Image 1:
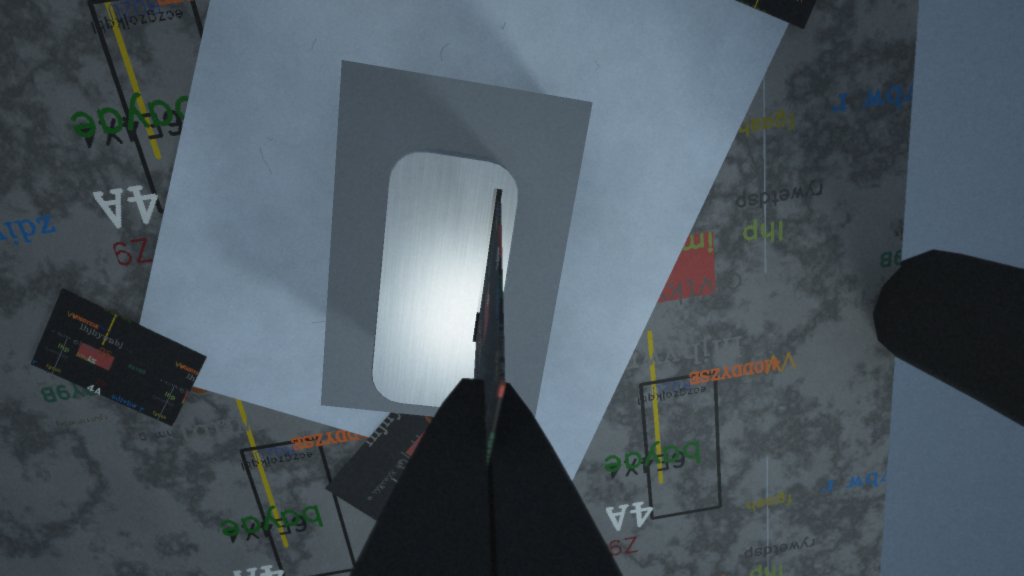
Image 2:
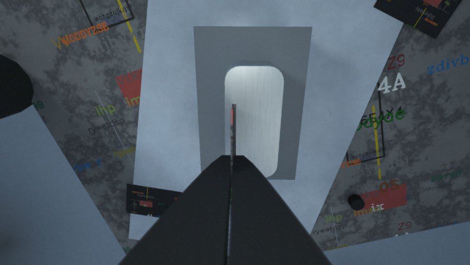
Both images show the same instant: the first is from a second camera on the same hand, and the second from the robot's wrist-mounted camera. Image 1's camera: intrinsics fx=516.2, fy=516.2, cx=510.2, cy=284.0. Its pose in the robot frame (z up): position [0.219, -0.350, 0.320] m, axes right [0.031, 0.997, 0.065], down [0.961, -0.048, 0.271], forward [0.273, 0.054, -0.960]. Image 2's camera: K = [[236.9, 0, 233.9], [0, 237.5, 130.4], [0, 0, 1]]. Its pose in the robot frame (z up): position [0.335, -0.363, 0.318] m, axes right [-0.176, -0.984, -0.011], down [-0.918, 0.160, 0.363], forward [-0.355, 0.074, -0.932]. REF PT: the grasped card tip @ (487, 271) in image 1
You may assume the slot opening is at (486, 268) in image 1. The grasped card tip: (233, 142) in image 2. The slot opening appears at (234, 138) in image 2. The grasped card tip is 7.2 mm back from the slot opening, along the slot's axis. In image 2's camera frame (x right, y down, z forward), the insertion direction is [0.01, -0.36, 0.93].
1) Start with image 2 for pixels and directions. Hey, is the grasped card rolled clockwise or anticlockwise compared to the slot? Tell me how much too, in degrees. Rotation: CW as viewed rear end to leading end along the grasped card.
0 deg
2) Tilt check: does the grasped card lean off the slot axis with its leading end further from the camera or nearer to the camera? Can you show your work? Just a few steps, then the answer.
If it were straight, the grasped card would be seen about 24° from end-on
It's seen about 9° from end-on
Its rear end leans 24 - 9 = 15° nearer to the camera, so its leading end points further from the camera
Answer: further
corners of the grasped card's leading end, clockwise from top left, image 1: (497, 201), (500, 201), (479, 332), (476, 332)
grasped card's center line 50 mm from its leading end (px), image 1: (484, 368)
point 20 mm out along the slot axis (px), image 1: (488, 283)
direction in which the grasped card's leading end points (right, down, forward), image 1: [-0.02, -0.51, 0.86]
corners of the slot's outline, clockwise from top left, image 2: (232, 103), (236, 103), (235, 168), (232, 168)
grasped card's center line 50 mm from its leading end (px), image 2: (232, 156)
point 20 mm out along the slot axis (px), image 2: (233, 148)
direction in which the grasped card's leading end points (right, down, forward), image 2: [0.01, -0.10, 0.99]
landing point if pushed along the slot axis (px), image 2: (234, 138)
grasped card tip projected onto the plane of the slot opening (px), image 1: (487, 266)
